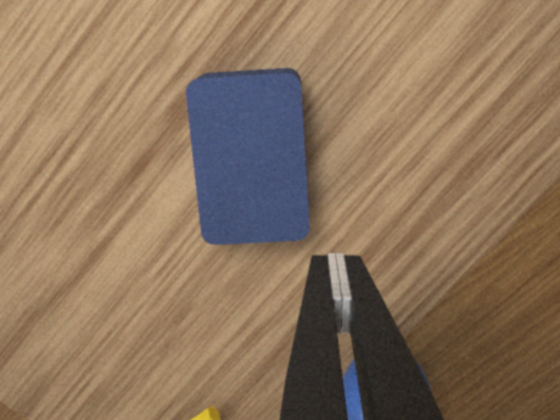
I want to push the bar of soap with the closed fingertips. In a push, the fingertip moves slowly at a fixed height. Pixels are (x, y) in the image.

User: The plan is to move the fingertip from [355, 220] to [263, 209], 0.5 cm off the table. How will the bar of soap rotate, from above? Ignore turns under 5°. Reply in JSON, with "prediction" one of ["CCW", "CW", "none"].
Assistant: {"prediction": "CW"}
